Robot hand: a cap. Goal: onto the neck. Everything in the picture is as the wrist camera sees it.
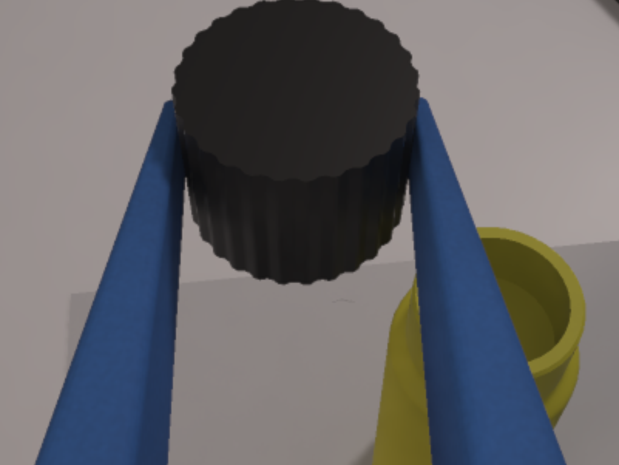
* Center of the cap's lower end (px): (297, 191)
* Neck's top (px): (498, 298)
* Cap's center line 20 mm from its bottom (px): (296, 99)
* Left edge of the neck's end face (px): (416, 286)
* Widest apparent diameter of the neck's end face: 171 px
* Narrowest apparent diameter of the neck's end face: 144 px
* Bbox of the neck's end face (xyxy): [415, 227, 582, 376]
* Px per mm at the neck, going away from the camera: 5.9
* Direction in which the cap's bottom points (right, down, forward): [0.00, 0.63, 0.78]
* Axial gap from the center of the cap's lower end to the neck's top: 15.8 mm
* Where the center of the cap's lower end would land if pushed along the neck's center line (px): (299, 248)
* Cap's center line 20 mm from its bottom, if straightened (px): (294, 101)
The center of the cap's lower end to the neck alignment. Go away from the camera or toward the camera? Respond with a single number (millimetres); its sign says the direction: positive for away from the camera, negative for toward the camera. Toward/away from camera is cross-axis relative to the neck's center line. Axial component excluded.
-3.5
